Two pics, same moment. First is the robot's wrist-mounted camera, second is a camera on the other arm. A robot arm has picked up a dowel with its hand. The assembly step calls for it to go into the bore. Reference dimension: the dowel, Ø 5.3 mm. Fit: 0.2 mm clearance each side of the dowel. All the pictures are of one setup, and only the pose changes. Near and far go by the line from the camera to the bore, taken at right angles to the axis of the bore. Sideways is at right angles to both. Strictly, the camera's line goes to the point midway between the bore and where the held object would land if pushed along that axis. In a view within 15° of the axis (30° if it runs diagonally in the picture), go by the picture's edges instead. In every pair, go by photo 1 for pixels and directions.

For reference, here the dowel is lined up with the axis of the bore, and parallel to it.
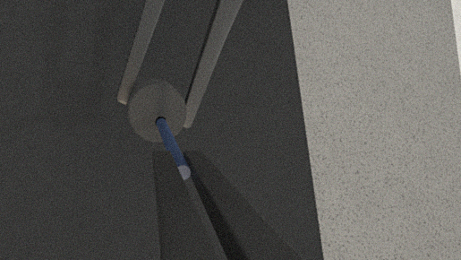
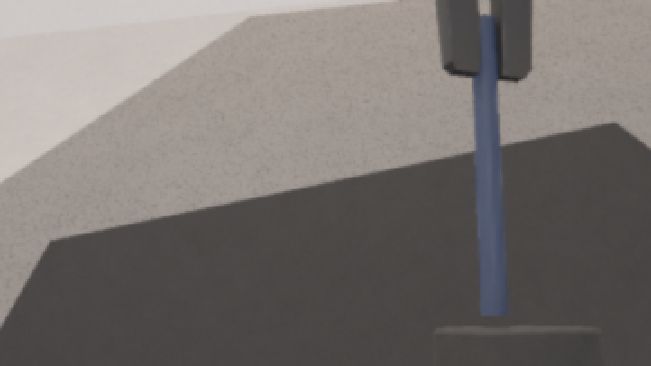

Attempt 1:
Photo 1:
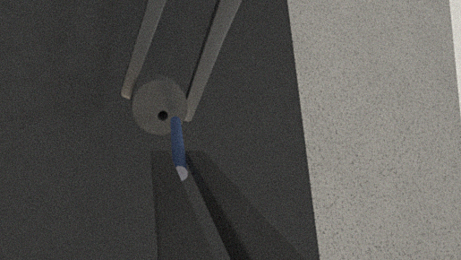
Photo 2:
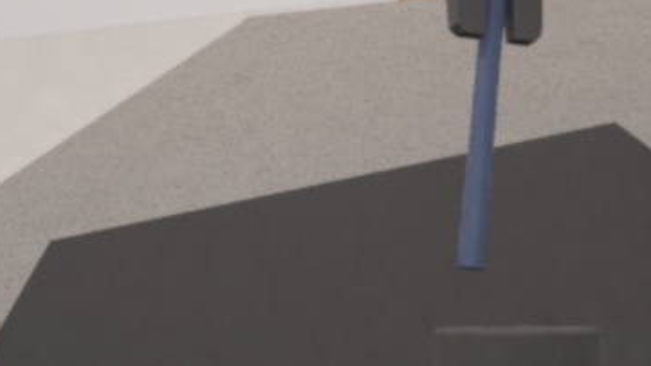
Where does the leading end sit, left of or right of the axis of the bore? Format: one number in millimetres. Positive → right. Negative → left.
4.8
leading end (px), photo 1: (175, 121)
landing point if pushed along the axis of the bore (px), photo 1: (172, 115)

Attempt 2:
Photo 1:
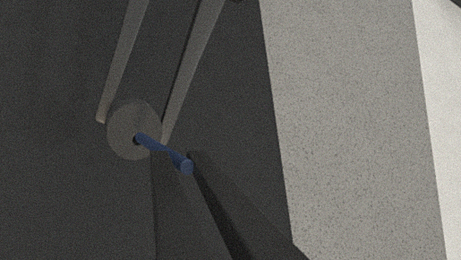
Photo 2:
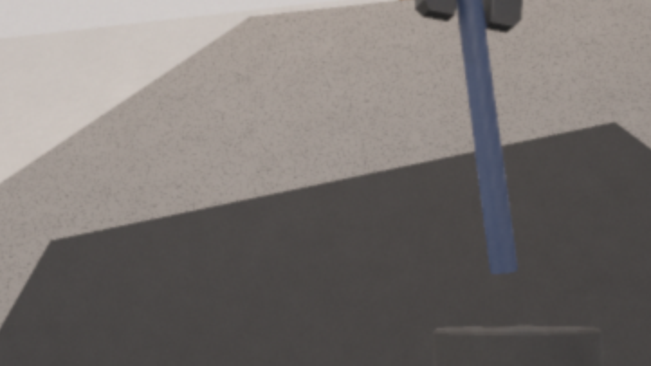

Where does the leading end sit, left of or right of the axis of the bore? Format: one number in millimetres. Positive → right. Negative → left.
1.8

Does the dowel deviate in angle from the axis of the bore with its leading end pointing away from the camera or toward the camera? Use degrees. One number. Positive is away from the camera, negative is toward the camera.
3
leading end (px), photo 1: (140, 137)
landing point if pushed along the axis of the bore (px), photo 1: (137, 131)

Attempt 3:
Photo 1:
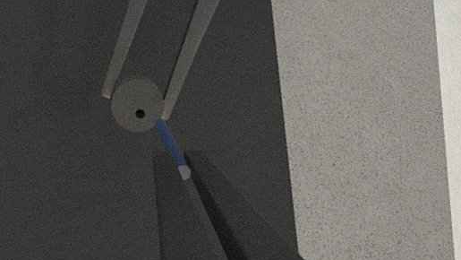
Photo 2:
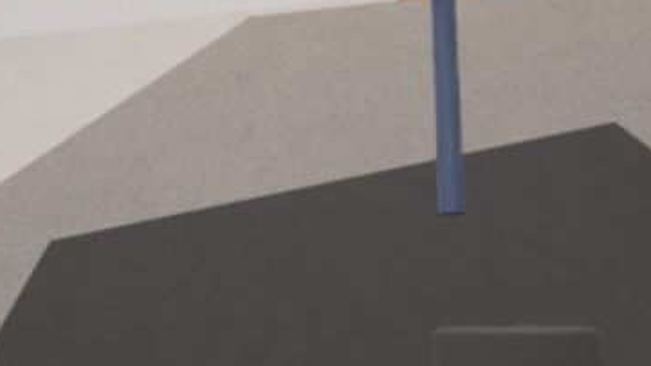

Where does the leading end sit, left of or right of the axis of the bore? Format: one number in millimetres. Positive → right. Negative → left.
8.7

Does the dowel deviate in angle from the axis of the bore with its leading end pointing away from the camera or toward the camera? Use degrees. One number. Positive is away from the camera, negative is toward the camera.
0
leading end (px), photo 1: (159, 123)
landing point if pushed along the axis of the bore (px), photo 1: (155, 112)

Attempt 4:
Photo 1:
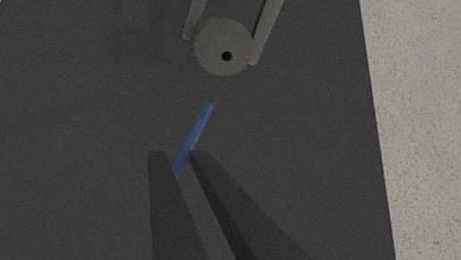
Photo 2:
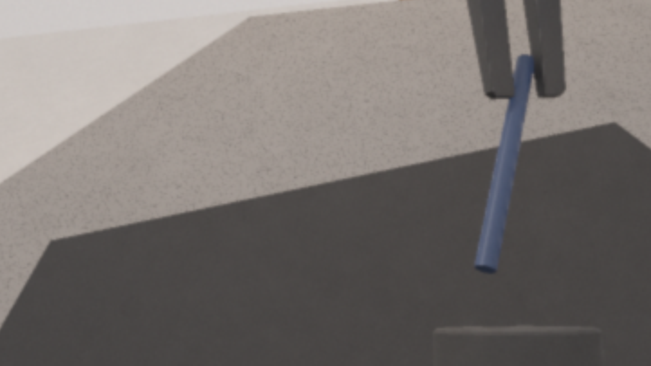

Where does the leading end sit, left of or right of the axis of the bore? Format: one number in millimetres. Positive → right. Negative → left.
-11.3

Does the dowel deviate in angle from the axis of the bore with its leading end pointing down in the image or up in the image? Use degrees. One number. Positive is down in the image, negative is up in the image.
-9
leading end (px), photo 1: (207, 106)
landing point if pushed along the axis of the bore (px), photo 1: (204, 99)
